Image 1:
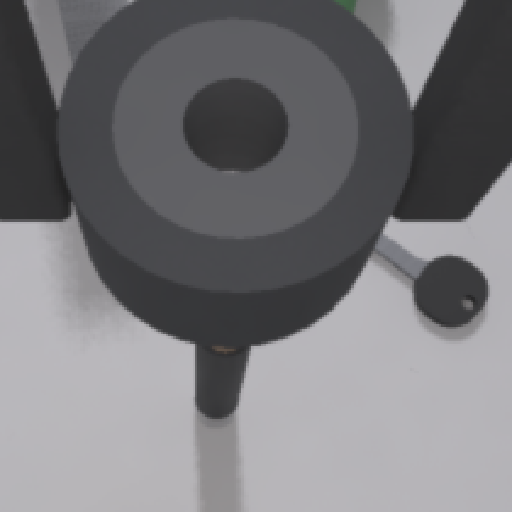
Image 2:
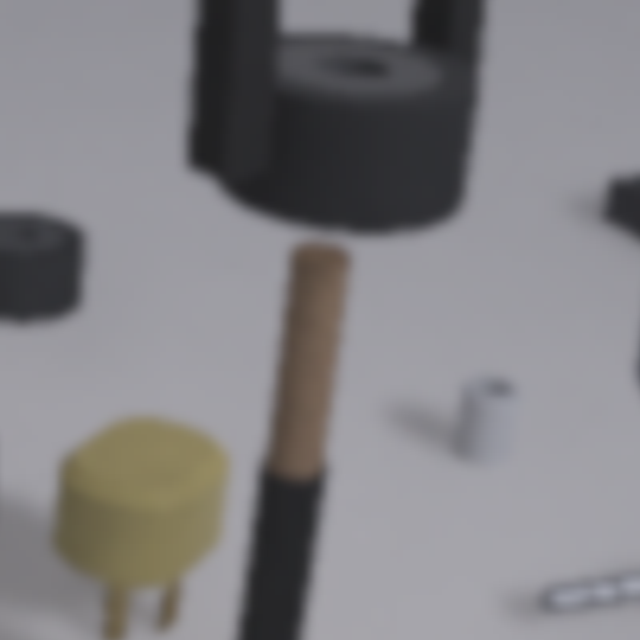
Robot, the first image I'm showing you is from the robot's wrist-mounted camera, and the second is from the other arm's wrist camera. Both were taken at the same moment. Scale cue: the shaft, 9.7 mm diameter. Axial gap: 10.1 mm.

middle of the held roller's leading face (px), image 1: (228, 210)
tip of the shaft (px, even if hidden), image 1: (234, 247)
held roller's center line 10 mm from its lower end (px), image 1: (231, 171)
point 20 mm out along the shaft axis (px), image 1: (242, 179)
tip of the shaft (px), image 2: (321, 252)
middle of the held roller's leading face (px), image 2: (338, 190)
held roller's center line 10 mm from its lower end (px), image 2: (345, 129)
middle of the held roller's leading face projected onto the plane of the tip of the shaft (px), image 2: (330, 252)
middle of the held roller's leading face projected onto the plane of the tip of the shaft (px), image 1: (225, 241)
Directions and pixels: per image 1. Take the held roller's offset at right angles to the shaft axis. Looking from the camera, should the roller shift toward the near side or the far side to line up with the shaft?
Near side
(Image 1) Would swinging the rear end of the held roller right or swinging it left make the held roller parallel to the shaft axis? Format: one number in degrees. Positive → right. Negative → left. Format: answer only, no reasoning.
0
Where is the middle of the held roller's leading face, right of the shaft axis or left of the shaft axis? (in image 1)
left
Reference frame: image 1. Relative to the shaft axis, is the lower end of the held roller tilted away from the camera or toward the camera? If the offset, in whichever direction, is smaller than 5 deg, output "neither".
neither
